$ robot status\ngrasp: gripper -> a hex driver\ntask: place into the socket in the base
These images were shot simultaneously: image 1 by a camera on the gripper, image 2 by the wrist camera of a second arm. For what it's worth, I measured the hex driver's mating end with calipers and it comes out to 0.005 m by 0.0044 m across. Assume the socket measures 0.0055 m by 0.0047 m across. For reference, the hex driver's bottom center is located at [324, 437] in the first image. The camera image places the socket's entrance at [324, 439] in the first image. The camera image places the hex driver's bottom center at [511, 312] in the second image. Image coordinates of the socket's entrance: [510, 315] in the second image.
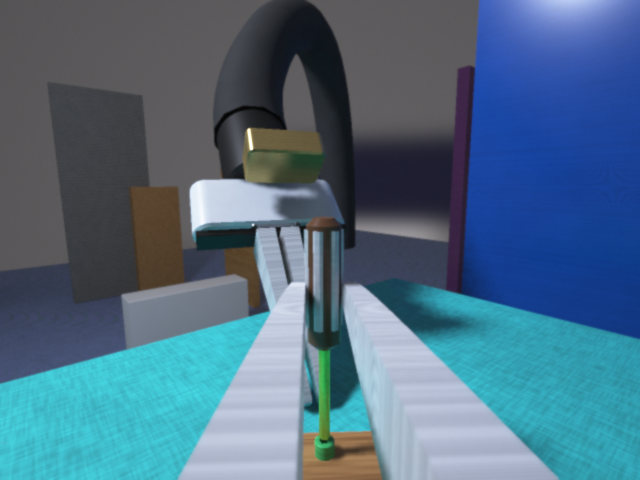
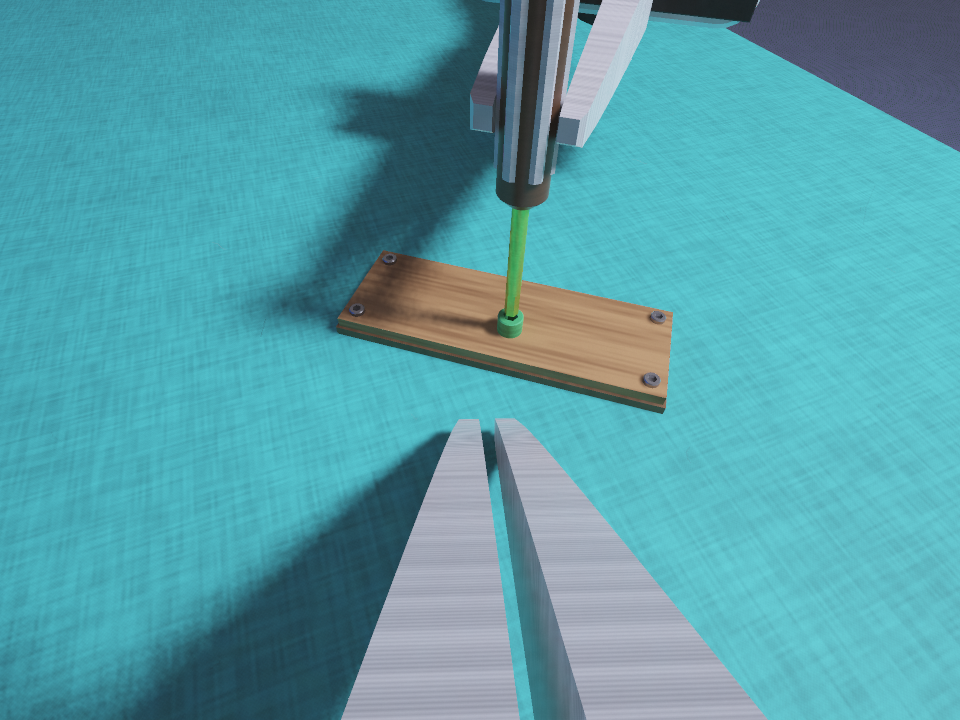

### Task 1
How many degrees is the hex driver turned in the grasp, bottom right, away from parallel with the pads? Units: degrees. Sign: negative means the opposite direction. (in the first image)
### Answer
0

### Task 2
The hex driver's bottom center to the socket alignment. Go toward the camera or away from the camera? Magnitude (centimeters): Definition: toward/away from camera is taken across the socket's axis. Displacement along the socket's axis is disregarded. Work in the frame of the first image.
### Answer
0.00 cm

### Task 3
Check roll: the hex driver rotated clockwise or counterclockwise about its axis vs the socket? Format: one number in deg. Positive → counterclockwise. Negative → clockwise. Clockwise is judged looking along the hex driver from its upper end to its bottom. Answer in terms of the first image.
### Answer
0

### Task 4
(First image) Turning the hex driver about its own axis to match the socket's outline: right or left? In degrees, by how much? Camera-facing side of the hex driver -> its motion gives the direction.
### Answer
0 degrees

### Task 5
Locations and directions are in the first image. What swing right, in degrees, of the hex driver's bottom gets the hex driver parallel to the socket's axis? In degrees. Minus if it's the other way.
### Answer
0

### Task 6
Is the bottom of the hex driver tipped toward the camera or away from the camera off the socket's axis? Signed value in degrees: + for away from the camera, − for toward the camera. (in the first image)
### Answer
0
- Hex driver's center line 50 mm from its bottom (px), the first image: [324, 335]
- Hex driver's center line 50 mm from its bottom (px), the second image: [522, 184]
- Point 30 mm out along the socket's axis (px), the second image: [517, 247]
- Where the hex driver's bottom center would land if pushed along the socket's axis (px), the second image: [510, 315]
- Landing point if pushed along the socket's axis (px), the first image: [324, 440]
